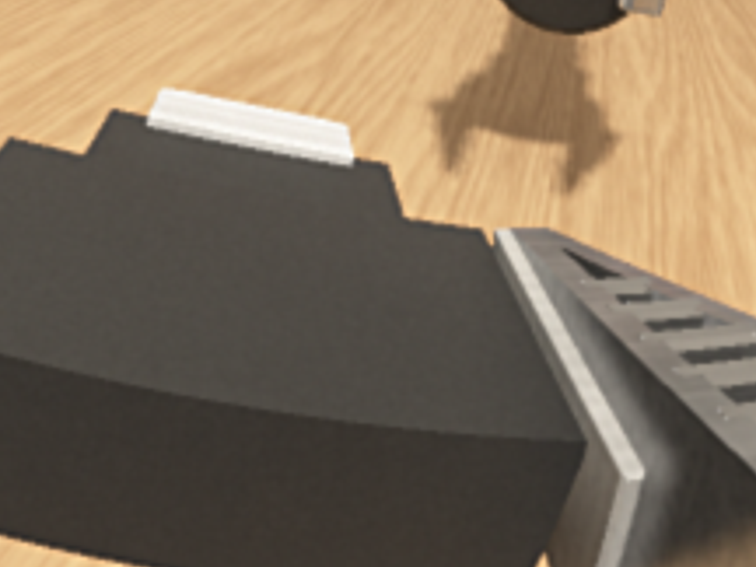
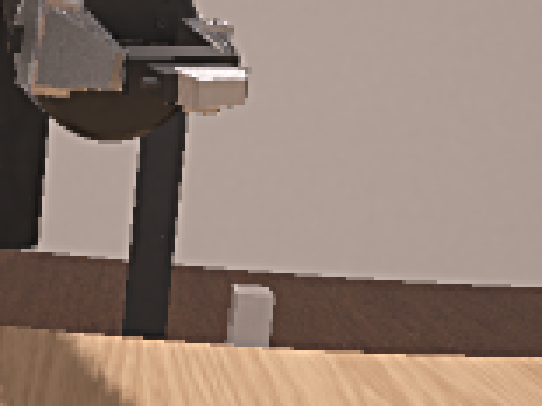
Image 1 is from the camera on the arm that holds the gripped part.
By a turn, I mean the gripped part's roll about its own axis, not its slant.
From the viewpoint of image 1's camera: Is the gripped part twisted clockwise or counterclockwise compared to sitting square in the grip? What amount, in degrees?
clockwise, 8.8°
